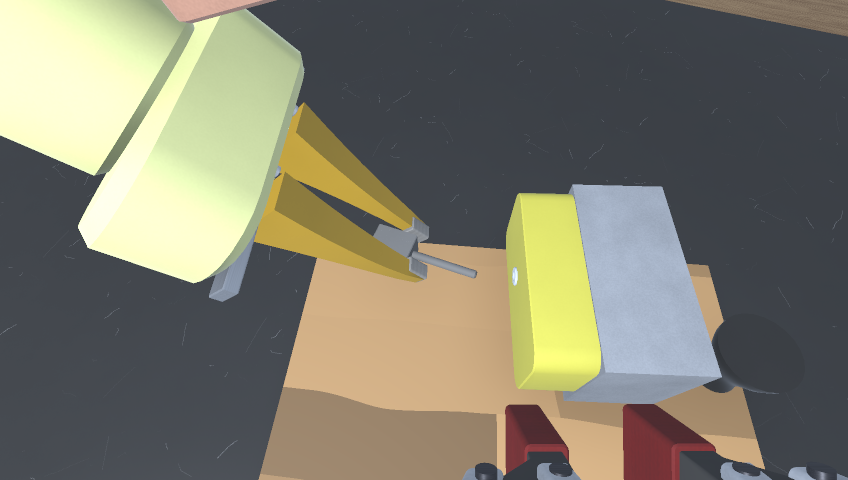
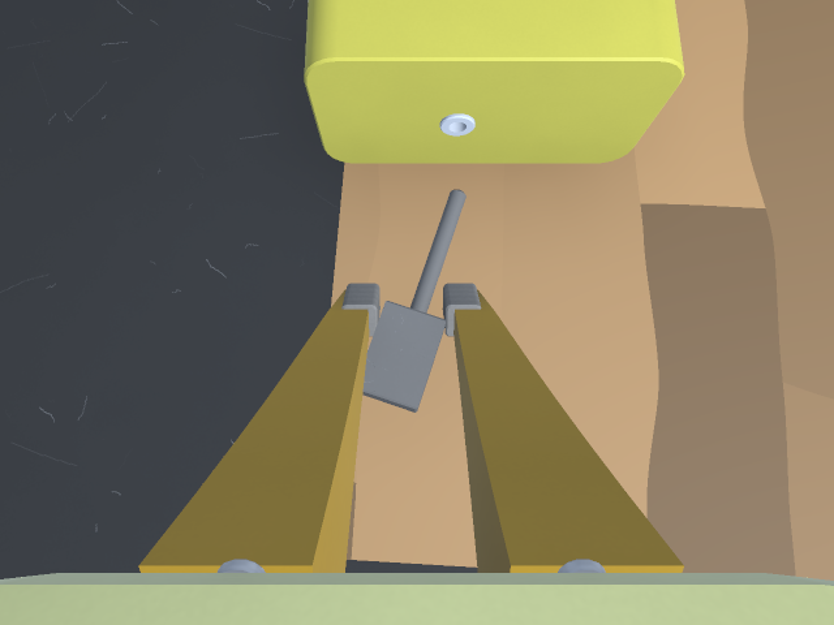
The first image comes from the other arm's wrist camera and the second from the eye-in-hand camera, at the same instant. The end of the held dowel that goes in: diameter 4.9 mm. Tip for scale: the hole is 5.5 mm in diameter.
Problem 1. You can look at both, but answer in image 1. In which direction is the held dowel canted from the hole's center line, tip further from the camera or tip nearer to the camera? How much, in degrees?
9.3° nearer
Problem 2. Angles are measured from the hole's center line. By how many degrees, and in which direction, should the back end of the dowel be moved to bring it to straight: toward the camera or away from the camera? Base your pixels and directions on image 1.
9.3°, toward the camera
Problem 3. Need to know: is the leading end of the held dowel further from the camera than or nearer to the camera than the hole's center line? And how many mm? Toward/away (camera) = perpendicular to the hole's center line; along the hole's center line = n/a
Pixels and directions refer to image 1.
0.0 mm
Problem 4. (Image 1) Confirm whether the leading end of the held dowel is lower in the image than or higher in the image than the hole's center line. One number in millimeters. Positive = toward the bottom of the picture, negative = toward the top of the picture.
0.0
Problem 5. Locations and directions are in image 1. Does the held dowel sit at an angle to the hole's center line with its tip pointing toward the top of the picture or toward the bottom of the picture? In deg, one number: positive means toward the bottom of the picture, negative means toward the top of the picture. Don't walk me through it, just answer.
16.2
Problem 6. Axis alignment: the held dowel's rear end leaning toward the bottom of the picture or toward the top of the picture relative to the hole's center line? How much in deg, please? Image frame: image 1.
16.2° up
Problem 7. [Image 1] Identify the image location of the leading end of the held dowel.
[476, 275]
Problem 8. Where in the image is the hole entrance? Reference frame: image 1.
[513, 276]
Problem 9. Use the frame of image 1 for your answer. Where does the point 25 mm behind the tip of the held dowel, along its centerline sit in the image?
[435, 261]
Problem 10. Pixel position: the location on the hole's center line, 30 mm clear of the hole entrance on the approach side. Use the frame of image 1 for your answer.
[461, 274]
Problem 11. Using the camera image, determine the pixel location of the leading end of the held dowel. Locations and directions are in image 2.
[459, 192]
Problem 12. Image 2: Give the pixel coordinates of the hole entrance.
[457, 127]
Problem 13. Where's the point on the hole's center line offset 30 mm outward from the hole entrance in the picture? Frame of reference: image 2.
[459, 219]
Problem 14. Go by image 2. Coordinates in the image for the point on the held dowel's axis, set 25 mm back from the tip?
[432, 269]
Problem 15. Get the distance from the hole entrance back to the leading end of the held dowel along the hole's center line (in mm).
21.3
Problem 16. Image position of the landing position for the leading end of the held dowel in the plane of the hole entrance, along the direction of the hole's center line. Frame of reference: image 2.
[457, 127]
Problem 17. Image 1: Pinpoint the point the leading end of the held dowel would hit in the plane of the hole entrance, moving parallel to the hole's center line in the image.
[513, 276]
